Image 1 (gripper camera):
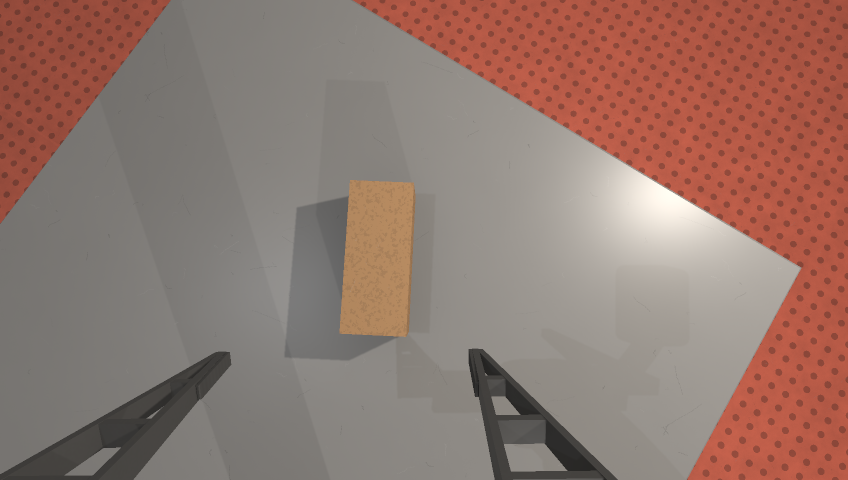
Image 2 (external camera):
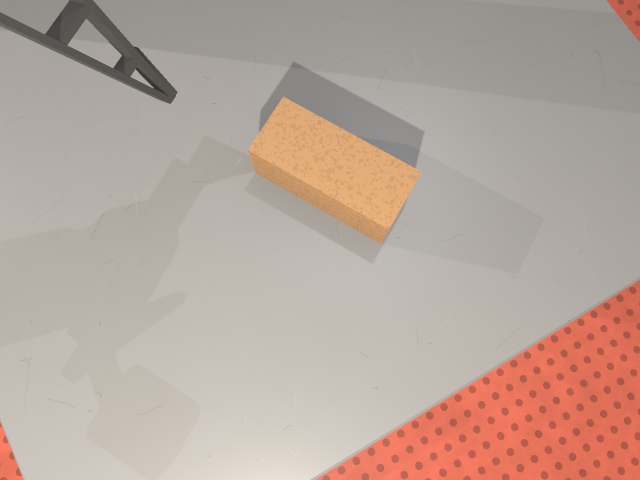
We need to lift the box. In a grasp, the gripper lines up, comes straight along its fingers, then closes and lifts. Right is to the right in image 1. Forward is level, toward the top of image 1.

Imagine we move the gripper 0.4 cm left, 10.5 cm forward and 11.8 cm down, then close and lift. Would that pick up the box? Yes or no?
No
